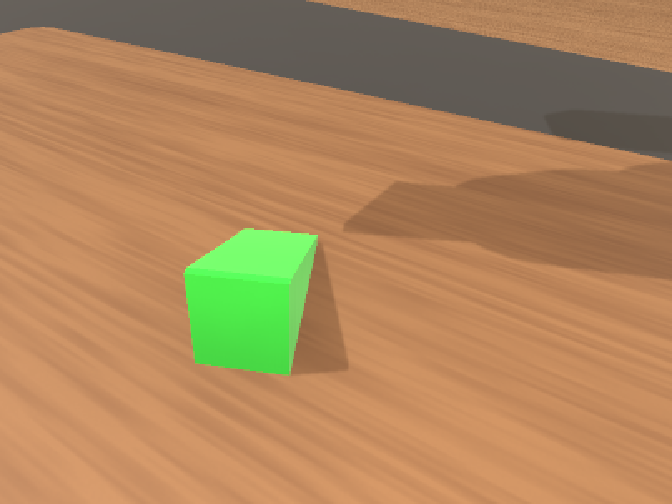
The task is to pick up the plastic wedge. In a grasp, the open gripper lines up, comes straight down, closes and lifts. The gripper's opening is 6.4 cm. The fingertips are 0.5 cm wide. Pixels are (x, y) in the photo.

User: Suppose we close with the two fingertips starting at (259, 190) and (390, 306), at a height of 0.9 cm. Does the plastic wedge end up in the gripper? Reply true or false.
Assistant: false
